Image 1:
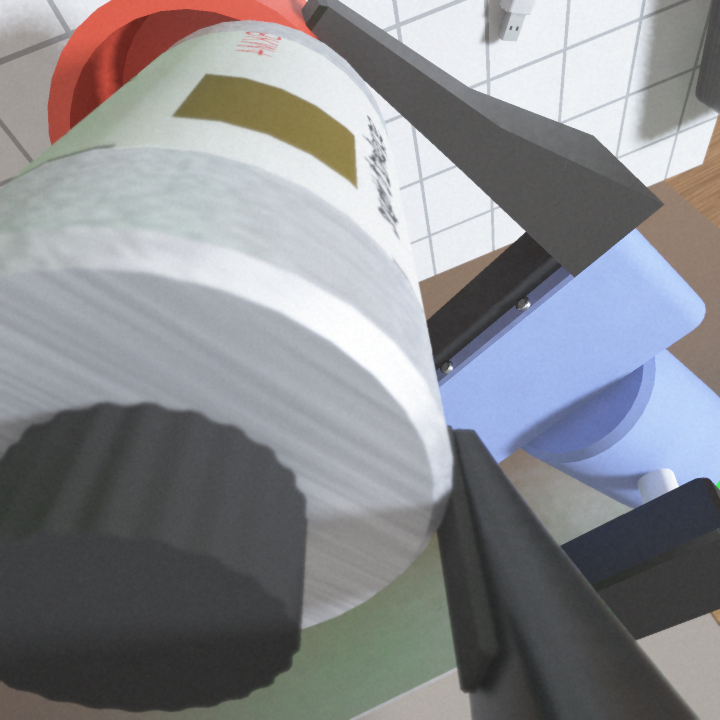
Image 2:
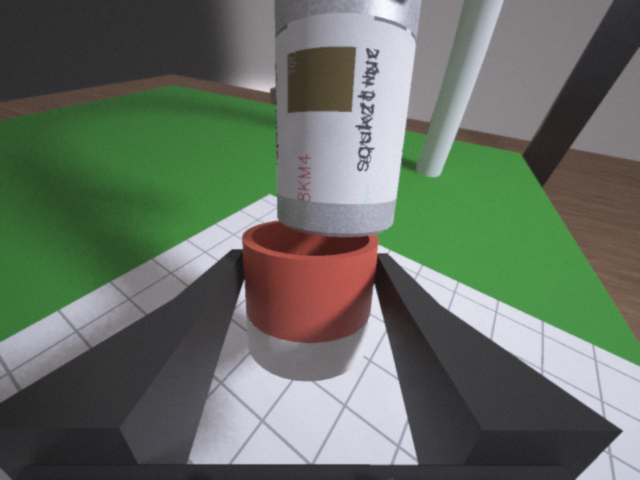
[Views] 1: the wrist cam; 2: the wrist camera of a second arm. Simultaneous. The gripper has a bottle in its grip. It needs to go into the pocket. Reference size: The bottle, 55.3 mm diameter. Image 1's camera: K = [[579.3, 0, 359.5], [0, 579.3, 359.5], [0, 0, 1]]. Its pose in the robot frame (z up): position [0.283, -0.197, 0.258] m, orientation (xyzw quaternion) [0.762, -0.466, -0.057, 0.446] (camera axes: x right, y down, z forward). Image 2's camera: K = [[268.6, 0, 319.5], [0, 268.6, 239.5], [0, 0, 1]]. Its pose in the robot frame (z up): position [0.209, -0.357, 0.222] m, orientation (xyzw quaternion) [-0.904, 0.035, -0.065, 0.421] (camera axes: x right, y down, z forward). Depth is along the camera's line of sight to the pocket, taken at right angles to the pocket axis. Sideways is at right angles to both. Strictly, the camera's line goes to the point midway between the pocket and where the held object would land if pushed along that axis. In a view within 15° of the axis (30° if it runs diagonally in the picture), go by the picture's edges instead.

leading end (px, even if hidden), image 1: (263, 165)
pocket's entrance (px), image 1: (209, 162)
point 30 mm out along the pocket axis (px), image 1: (180, 217)
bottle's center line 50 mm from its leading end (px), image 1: (227, 284)
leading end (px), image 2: (334, 221)
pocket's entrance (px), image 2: (311, 234)
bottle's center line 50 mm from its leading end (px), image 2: (340, 108)
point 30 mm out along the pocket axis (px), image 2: (312, 176)
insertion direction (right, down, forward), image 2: [-0.04, 0.95, 0.31]
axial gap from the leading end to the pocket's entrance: 9.9 mm
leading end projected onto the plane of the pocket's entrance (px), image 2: (333, 240)
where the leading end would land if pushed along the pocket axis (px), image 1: (268, 150)

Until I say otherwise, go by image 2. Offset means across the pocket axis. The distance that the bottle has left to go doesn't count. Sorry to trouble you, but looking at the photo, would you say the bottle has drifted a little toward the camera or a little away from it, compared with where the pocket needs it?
toward

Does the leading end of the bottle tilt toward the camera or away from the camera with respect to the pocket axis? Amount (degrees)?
0 degrees

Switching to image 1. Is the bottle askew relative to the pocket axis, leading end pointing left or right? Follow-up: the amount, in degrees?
0 degrees

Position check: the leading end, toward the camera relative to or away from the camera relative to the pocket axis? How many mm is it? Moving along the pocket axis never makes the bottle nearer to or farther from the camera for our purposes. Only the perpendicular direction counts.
toward, 9.0 mm

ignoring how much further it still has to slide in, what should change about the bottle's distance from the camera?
make it farther
